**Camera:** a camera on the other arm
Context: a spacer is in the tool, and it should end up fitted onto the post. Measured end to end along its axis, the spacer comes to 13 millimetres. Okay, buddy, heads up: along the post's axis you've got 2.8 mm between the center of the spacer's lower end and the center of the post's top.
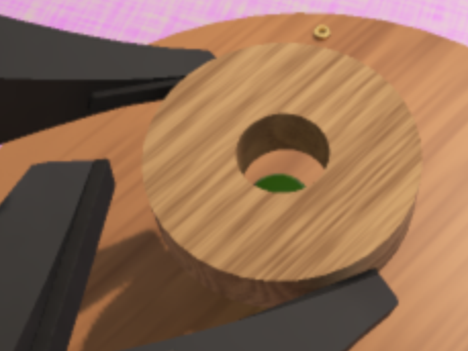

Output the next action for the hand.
Move the spacer 1.7 mm left. Then slide it straight on.
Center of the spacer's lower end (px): (285, 186)
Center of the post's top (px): (277, 198)
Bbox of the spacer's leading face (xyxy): [154, 82, 415, 308]
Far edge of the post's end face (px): (276, 175)
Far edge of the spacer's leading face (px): (276, 82)
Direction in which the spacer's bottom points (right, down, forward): [-0.02, 0.49, 0.87]
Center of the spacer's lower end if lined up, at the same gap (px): (277, 191)
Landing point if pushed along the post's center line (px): (285, 193)
